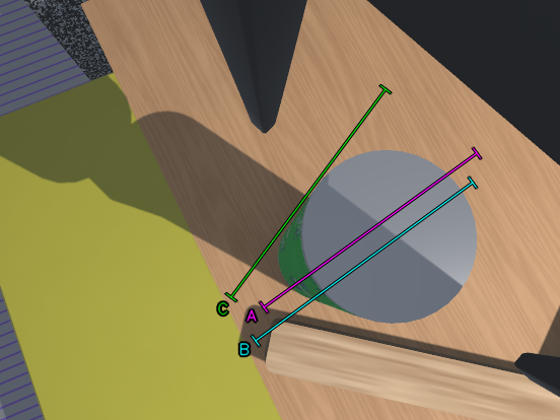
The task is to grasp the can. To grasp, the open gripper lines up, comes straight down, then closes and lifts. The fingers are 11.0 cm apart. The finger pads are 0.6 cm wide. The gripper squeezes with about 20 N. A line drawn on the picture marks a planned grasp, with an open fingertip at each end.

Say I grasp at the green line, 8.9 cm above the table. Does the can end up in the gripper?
No
